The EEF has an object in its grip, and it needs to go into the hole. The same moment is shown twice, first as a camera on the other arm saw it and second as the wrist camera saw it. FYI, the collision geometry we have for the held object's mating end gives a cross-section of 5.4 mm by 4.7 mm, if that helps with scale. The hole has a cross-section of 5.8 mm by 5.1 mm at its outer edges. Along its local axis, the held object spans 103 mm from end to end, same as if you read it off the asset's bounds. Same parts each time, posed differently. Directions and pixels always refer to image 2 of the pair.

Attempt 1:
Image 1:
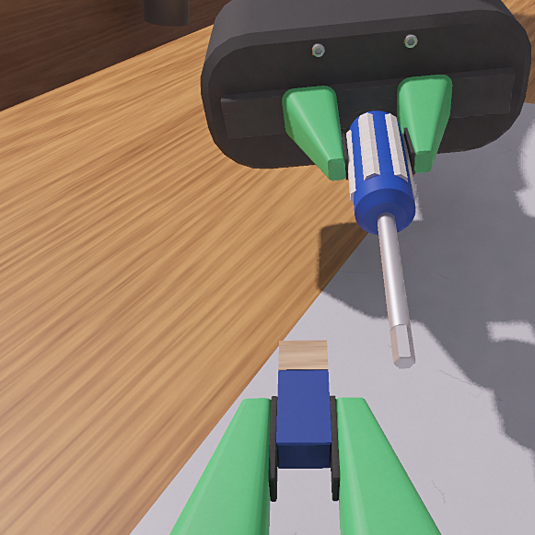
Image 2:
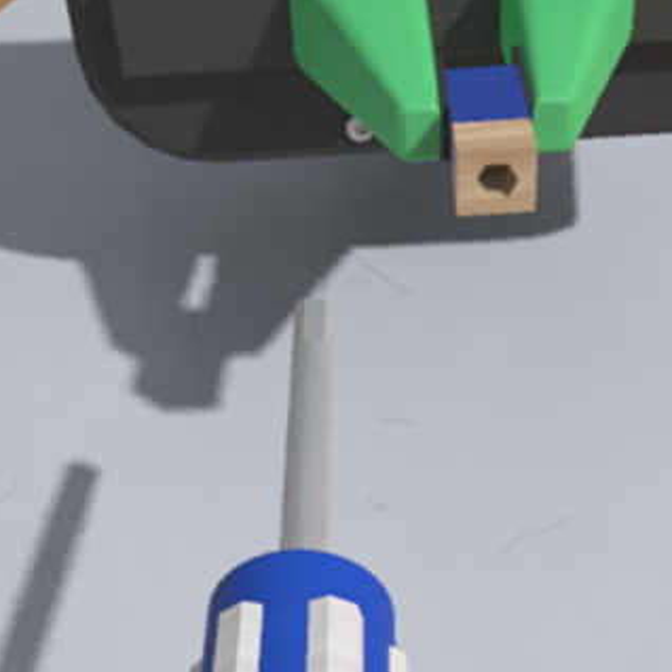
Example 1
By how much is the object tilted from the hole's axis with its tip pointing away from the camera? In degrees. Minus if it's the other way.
2

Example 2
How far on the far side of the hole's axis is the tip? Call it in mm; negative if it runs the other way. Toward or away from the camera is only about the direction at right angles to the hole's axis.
12

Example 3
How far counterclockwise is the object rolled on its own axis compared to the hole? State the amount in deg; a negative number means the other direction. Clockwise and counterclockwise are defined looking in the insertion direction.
-5

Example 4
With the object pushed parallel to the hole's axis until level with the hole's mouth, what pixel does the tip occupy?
[315, 281]

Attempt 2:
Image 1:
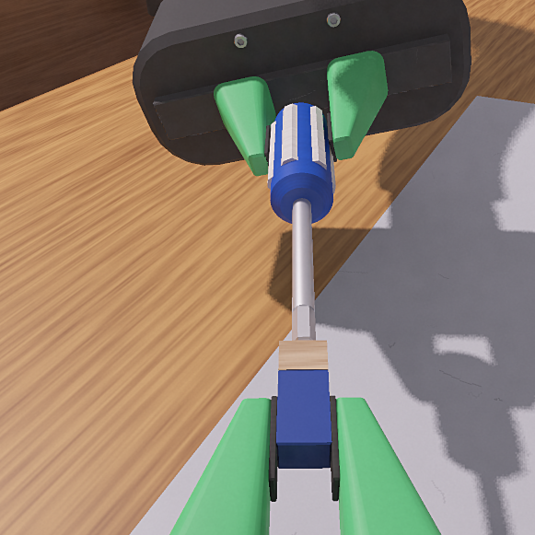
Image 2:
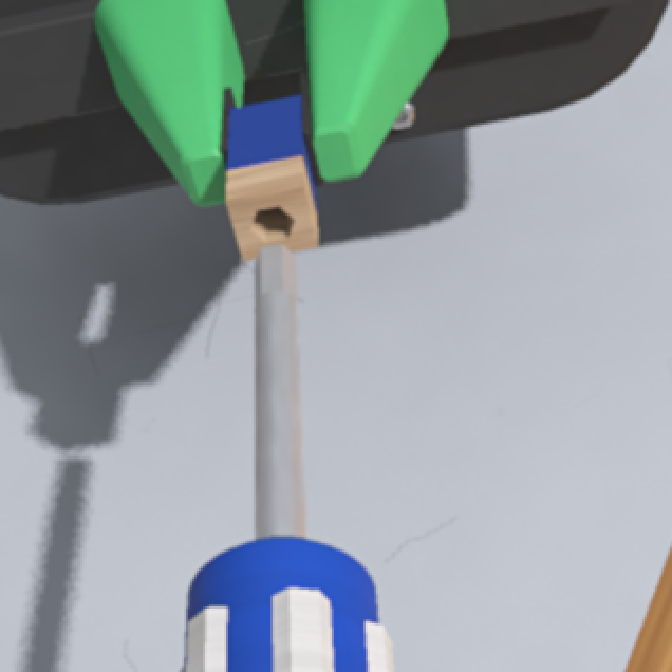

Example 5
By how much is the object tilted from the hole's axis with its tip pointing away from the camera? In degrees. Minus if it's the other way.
-2

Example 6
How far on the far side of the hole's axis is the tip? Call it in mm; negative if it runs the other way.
2

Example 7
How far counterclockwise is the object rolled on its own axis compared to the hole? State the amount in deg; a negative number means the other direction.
-1

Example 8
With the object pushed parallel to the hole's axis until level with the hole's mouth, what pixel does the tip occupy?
[275, 239]

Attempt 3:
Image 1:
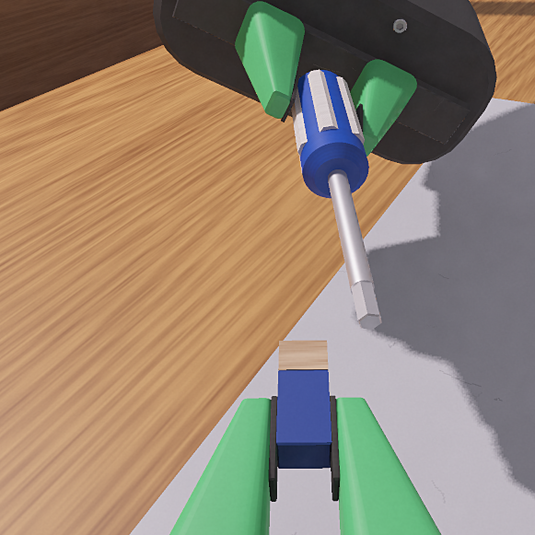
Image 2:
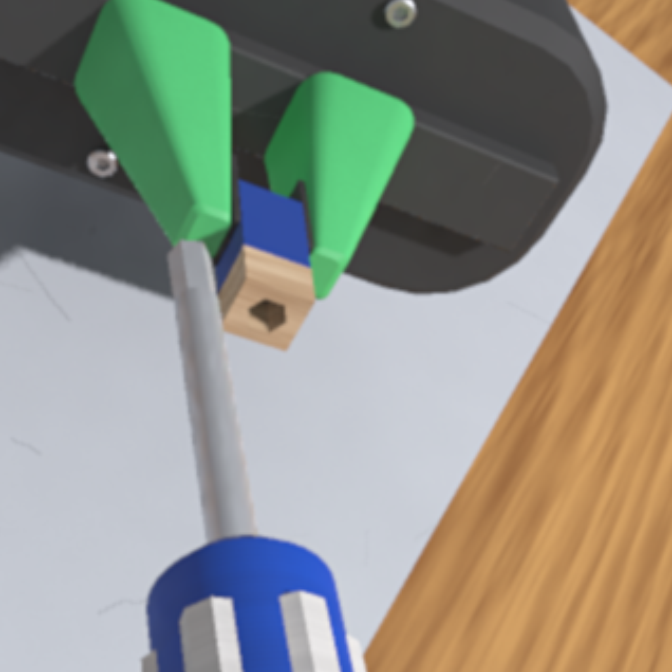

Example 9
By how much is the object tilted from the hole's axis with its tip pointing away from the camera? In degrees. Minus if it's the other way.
-2

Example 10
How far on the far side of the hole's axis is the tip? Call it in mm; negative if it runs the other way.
-12

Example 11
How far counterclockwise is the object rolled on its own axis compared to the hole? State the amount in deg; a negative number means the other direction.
14

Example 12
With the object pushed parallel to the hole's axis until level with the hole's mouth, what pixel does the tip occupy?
[188, 242]

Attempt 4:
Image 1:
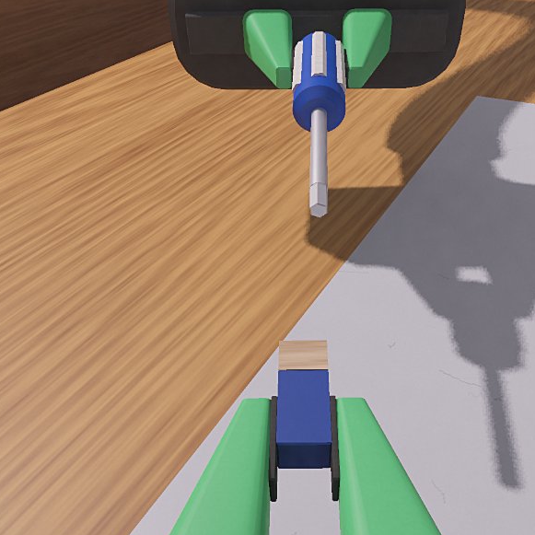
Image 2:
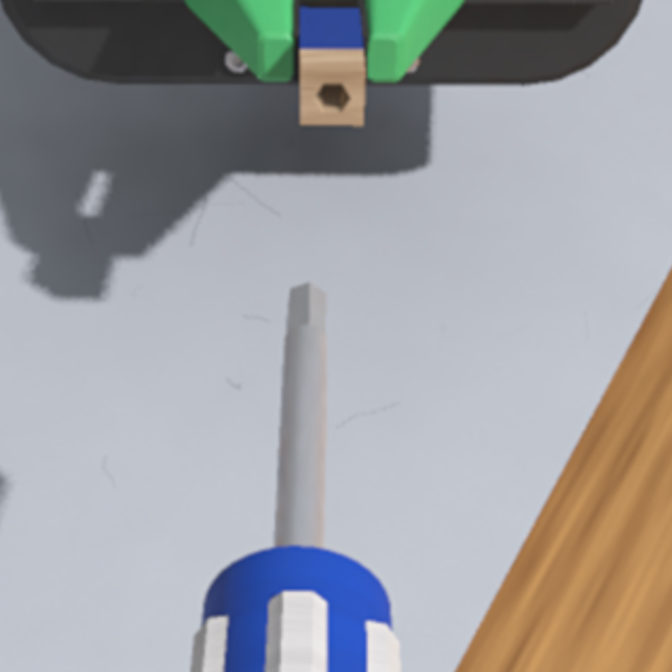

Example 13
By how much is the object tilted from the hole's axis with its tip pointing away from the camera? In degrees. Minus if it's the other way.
1

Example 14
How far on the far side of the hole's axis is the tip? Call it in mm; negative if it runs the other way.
2

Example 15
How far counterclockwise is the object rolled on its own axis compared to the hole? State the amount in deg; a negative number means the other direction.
21

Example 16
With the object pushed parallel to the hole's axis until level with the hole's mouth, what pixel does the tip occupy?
[302, 110]

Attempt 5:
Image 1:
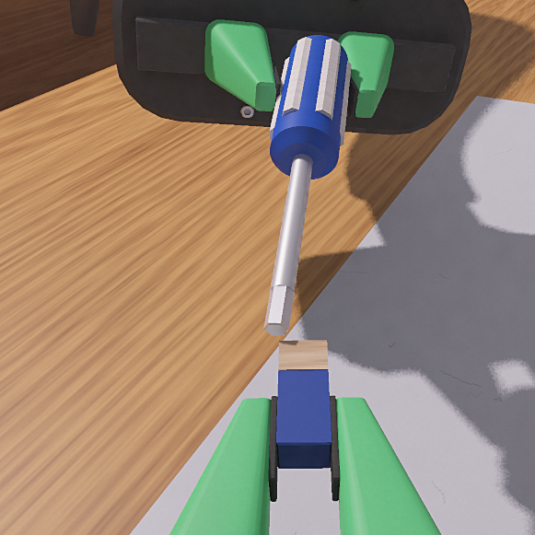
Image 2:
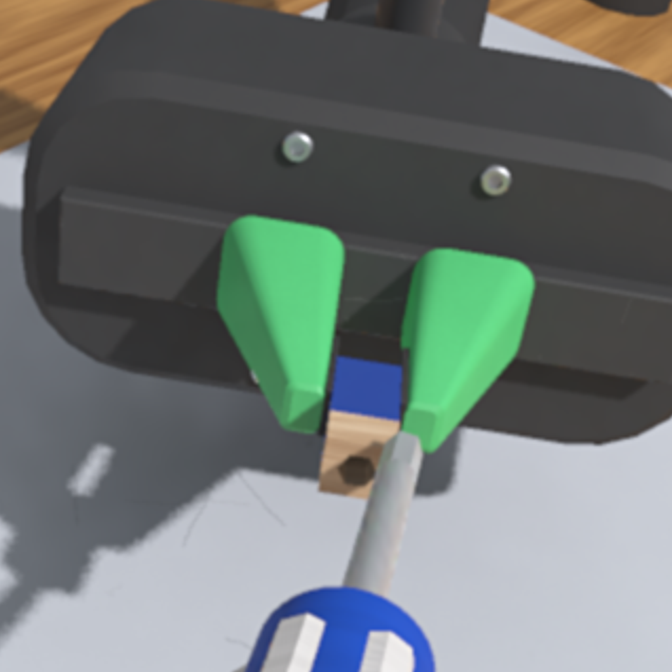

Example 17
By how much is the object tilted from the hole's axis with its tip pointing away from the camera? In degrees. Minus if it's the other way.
9

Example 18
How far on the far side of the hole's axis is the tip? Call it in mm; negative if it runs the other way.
-5

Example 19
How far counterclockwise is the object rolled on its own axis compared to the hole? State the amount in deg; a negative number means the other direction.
-6

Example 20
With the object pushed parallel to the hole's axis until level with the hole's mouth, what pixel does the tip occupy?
[404, 441]
